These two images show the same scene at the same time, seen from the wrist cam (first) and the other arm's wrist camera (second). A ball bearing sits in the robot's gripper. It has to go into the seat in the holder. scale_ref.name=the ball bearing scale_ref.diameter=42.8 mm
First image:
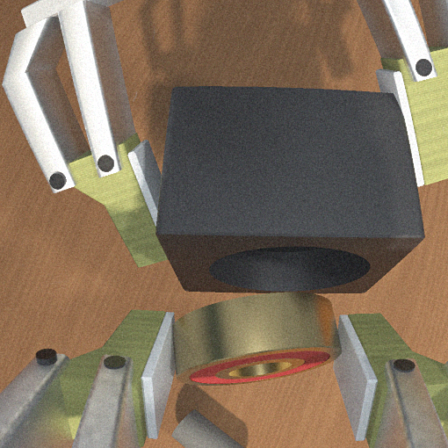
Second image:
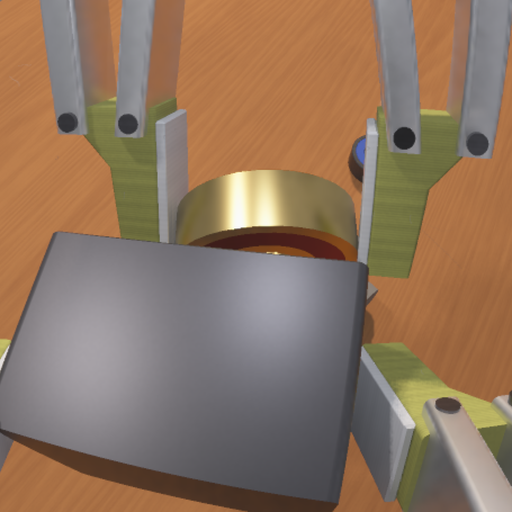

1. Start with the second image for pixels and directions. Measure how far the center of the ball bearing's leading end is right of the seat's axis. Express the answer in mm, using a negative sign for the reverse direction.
10
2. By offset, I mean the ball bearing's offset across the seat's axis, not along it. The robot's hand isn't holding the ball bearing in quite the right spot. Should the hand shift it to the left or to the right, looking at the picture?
It should shift it to the left.
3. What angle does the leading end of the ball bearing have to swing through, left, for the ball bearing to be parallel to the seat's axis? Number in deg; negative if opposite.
11
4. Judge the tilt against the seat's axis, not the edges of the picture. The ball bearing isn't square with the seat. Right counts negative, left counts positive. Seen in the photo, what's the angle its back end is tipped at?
11°
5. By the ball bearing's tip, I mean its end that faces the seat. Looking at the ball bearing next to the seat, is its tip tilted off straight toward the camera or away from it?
Its tip is tilted off away from the camera.
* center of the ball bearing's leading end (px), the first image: (252, 322)
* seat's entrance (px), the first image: (289, 272)
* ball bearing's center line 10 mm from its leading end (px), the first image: (258, 358)
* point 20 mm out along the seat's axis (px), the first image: (290, 346)
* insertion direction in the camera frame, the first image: [0.03, -0.92, 0.40]
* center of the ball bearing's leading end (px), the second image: (266, 266)
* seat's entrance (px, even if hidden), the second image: (212, 310)
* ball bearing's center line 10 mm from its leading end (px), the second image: (266, 227)
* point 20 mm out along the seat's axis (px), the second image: (230, 234)
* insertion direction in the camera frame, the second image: [-0.26, 0.82, -0.51]
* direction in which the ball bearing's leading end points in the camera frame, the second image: [-0.07, 0.88, -0.46]
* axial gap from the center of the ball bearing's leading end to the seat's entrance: 13 mm
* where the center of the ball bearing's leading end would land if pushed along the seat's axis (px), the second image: (256, 319)
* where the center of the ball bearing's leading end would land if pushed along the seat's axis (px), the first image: (253, 274)
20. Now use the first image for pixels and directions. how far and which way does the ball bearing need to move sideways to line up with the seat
10 mm right
